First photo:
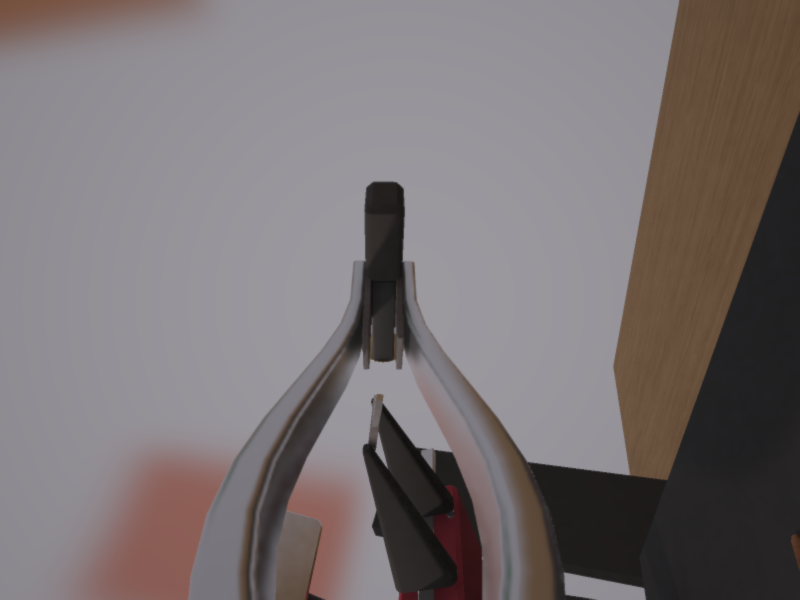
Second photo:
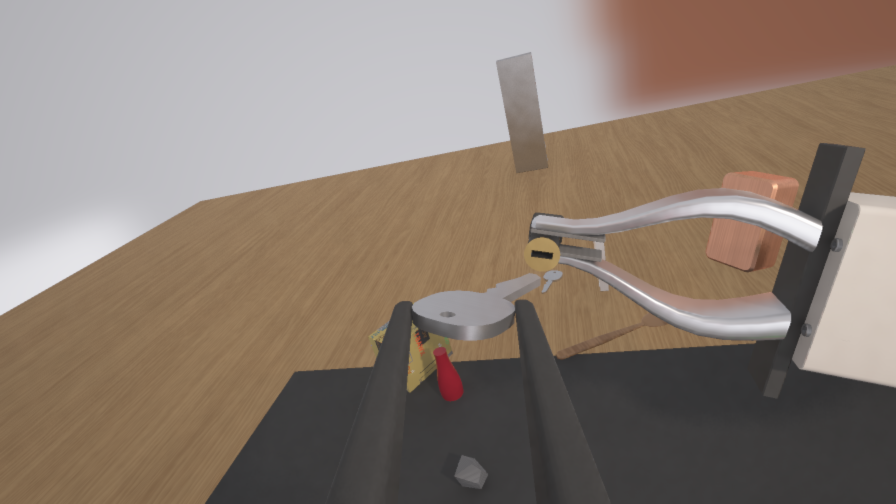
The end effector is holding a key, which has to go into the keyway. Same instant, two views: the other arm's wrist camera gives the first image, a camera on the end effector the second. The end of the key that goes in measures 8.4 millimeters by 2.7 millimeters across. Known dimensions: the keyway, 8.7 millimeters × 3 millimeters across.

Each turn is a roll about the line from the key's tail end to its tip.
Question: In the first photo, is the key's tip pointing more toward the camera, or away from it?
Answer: Toward
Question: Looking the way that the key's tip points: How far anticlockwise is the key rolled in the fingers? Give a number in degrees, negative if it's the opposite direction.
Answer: -3
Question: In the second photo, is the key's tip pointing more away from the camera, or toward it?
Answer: Away
